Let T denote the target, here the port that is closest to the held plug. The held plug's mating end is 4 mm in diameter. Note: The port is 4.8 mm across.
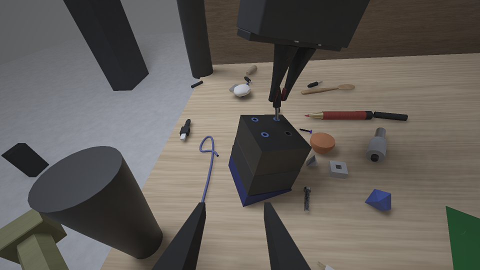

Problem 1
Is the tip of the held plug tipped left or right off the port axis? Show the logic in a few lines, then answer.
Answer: Tip at (276, 119)
20 mm back along its center line: (276, 105)
If it were straight, that would be at (281, 106)
The difference has a component of 5.0 px left
At about 0.81 px/mm, that's 5.0 / 0.81 = 6.2 mm
Its tail end leans asin(6.2 / 20) = 18° that way, so its tip points right
Answer: right
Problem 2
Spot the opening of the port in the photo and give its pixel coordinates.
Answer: (276, 119)
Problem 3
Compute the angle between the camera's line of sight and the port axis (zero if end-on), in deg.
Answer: 62°
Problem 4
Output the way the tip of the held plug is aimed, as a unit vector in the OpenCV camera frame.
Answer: [0.10, 0.88, 0.47]
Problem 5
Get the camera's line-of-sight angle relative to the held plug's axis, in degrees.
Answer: 66°
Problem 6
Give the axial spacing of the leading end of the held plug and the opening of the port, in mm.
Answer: 1.9 mm
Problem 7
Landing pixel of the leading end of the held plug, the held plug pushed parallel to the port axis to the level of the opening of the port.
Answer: (276, 120)
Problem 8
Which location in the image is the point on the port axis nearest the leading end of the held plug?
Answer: (276, 118)
